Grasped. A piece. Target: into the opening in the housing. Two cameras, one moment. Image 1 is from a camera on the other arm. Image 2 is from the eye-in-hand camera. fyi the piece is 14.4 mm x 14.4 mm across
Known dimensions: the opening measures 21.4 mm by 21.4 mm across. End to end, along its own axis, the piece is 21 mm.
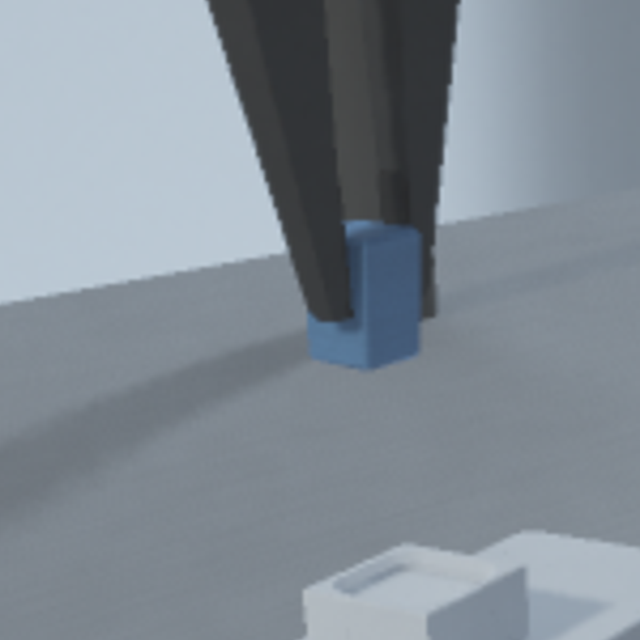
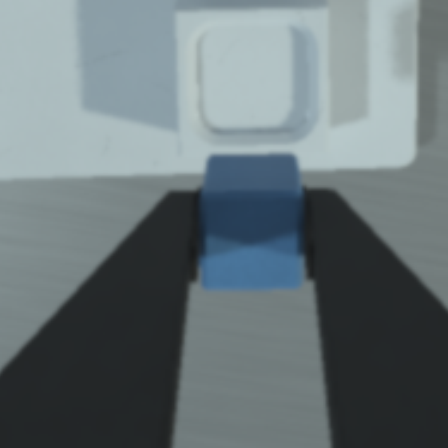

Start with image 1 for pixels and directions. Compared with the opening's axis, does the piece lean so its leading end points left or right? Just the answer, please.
left
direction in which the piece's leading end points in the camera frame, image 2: [-0.07, -0.13, 0.99]
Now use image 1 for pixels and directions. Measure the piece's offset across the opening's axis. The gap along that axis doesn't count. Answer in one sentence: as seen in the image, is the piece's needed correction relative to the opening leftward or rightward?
Its needed correction is rightward.
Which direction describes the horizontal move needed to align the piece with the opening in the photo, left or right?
Right
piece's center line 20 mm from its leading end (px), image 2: (251, 239)
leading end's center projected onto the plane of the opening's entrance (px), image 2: (252, 117)
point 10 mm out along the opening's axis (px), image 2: (252, 99)
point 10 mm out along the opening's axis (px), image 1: (409, 523)
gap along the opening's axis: 38.8 mm
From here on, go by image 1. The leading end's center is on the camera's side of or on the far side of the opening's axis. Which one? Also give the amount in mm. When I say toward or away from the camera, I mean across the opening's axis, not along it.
far side, 4.7 mm
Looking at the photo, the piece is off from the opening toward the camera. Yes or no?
No
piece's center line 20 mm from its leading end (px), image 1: (361, 237)
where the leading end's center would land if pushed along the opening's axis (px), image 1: (386, 570)
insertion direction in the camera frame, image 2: [-0.07, -0.22, 0.97]
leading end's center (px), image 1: (365, 358)
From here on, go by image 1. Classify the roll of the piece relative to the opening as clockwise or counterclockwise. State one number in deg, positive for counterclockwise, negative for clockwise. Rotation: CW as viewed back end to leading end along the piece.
-1
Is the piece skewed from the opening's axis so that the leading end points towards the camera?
no
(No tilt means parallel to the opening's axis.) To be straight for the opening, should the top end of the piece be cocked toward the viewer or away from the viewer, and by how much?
Away from the viewer, 4°
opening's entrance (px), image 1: (414, 576)
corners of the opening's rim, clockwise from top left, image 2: (194, 28), (308, 26), (309, 135), (197, 138)
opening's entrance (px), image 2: (252, 82)
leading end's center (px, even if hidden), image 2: (252, 196)
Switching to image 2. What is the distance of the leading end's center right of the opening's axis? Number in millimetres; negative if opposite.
-0.1
